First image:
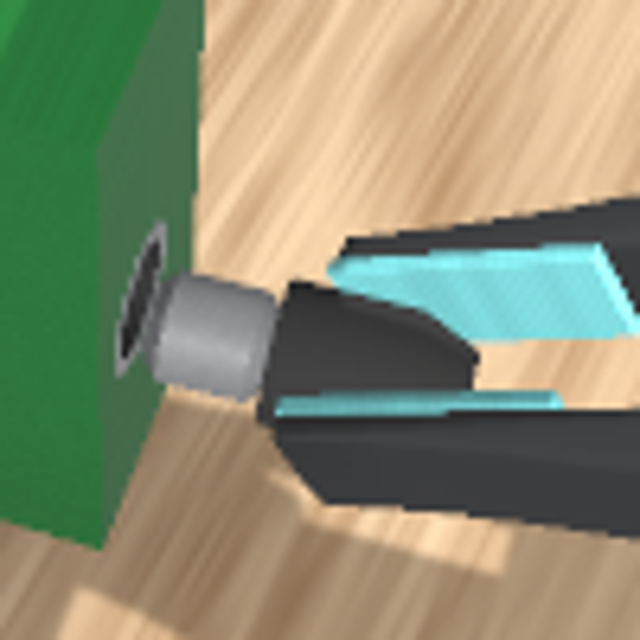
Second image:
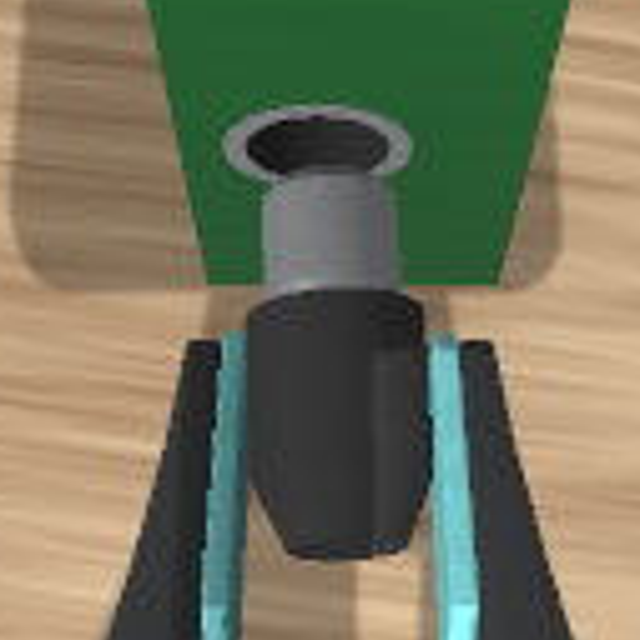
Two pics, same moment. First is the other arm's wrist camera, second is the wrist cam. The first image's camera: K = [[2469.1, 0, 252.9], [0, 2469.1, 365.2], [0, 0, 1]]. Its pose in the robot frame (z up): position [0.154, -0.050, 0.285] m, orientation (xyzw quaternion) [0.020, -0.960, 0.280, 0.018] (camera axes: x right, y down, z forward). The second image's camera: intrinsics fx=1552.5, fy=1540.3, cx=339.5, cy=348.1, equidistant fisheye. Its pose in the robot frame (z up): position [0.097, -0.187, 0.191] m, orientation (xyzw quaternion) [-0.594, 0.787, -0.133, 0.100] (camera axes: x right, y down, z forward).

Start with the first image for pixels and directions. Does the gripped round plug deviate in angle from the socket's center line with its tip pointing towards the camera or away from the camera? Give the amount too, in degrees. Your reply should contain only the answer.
2° towards
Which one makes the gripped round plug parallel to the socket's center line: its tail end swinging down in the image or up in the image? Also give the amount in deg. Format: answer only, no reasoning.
2° down
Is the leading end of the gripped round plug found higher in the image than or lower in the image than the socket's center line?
lower
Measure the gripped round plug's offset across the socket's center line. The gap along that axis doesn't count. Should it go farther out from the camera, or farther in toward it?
Farther in toward the camera, 5 mm.
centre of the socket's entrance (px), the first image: [140, 298]
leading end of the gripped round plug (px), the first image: [153, 320]
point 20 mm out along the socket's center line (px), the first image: [313, 348]
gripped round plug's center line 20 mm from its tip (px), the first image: [326, 364]
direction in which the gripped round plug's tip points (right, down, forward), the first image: [-0.97, -0.24, 0.08]
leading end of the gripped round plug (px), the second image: [327, 184]
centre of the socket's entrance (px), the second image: [317, 149]
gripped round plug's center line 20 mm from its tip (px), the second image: [338, 378]
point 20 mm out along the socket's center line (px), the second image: [316, 347]
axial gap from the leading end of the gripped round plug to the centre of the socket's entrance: 1 mm
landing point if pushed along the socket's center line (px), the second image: [327, 171]
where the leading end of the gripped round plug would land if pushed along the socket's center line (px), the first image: [142, 317]
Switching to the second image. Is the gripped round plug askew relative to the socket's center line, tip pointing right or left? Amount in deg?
3° left
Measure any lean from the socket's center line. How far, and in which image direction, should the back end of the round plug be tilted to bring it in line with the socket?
3° to the left
